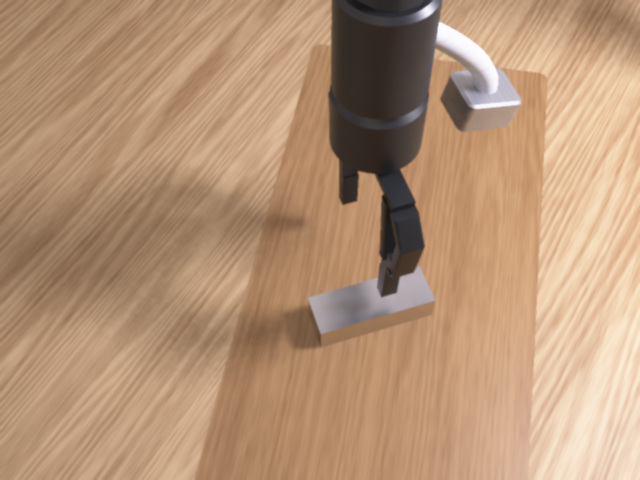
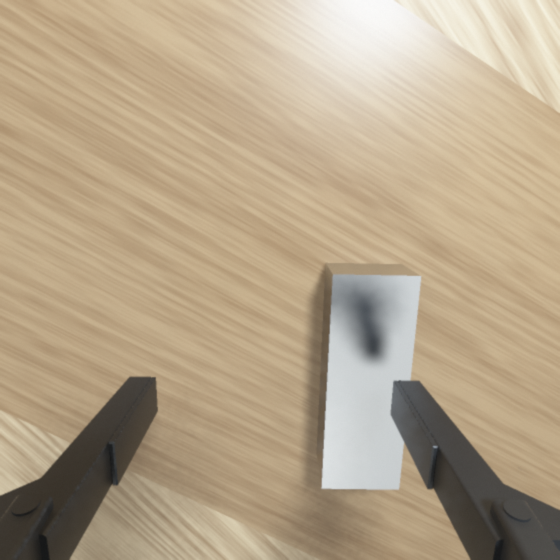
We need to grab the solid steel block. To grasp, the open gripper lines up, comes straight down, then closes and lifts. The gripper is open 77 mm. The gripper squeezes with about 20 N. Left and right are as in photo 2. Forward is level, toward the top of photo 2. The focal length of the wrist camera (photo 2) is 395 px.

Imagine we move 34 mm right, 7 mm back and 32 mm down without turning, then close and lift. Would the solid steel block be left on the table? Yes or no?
No
